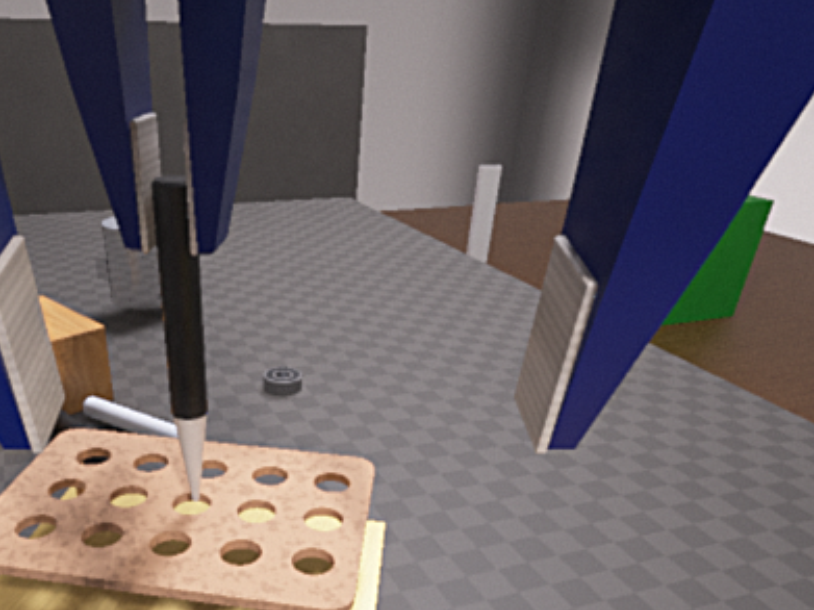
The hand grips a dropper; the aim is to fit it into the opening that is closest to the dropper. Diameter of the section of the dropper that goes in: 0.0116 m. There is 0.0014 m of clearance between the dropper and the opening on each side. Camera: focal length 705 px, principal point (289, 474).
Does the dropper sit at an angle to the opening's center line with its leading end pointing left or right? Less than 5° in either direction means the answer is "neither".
neither
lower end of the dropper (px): (195, 500)
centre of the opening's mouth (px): (191, 503)
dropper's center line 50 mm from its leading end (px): (187, 374)
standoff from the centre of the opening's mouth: 2.6 mm
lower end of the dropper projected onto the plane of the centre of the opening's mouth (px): (196, 505)
